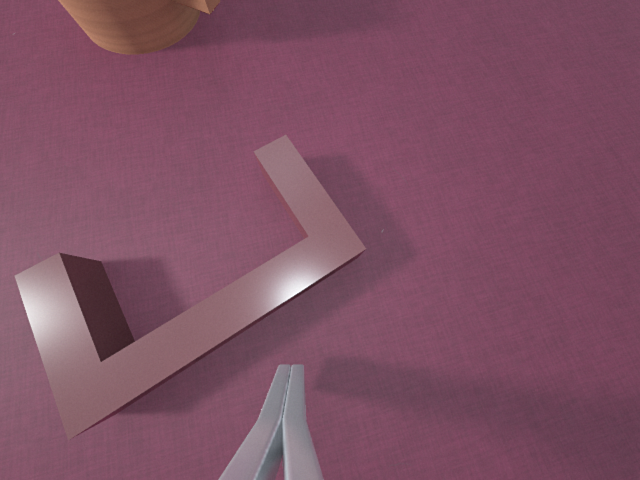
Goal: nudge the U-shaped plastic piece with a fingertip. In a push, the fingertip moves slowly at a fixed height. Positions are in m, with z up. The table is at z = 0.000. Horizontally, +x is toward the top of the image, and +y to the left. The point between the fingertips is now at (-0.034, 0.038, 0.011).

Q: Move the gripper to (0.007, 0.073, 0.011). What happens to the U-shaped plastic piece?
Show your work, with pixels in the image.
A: The push goes from (291, 381) to (215, 283).
In the image, it goes mostly up.
The center of mass is at (215, 284).
The push's line passes through the center of mass.
Pushing up, through the center of mass, slides it with almost no turn.
Answer: It slides along with almost no turn.
